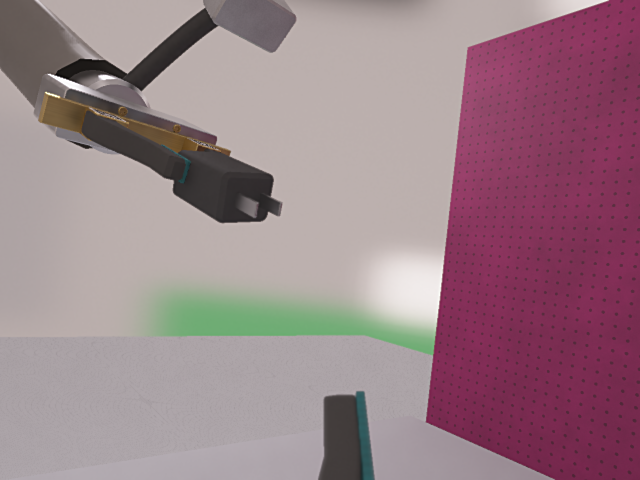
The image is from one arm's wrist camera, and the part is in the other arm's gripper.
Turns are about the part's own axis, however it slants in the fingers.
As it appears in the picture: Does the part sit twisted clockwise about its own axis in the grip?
No
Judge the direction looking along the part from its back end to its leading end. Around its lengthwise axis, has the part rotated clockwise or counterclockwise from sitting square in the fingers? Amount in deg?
Clockwise, 10.3 deg
